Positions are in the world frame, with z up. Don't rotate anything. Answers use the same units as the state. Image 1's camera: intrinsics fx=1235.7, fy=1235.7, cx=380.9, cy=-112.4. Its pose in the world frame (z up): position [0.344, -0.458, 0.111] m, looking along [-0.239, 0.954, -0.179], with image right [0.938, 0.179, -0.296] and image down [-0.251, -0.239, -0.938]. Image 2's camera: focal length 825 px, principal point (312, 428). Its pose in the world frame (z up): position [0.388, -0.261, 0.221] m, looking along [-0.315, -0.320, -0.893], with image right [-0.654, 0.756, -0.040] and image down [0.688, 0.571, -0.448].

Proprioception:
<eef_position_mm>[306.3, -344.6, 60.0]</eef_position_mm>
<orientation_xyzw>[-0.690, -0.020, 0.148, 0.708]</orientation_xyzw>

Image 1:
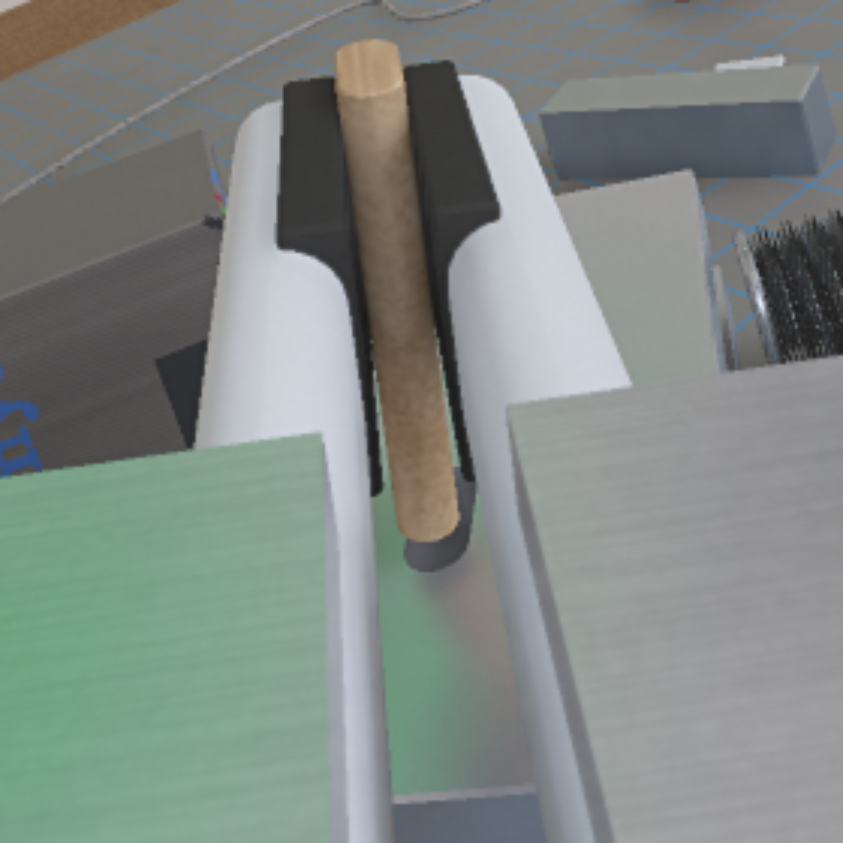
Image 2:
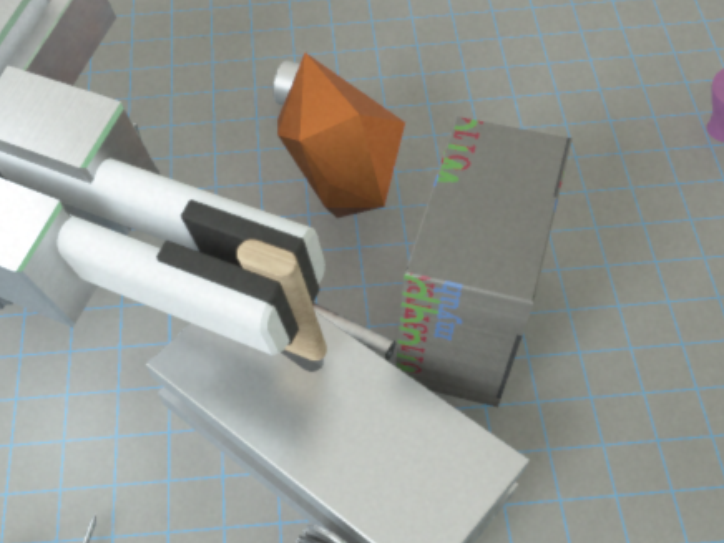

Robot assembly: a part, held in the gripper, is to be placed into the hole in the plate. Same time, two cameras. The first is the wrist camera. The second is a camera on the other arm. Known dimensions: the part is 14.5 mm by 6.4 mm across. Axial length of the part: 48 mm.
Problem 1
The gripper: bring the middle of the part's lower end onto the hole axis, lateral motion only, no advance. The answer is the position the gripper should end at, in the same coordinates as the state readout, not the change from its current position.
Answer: [307.4, -344.8, 60.0]
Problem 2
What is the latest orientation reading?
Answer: [-0.690, -0.020, 0.148, 0.708]
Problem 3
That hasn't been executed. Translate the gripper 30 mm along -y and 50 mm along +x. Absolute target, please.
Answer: [356.3, -374.6, 60.0]
